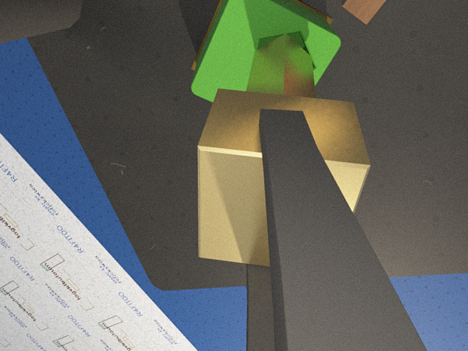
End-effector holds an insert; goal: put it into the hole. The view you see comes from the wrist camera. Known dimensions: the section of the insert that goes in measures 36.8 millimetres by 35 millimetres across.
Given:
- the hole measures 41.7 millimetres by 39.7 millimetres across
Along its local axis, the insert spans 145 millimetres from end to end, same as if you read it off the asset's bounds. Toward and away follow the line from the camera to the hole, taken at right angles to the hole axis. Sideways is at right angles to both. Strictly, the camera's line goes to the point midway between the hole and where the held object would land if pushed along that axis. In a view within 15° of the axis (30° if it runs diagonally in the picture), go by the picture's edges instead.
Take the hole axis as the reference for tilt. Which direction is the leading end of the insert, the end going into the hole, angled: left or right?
right
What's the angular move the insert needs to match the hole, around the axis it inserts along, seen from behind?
22 degrees clockwise
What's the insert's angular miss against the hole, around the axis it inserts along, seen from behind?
22 degrees counterclockwise
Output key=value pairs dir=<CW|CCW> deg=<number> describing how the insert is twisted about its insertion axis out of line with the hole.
dir=CCW deg=22
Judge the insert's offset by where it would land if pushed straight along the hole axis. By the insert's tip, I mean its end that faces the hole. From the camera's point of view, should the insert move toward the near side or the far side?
Toward the far side.
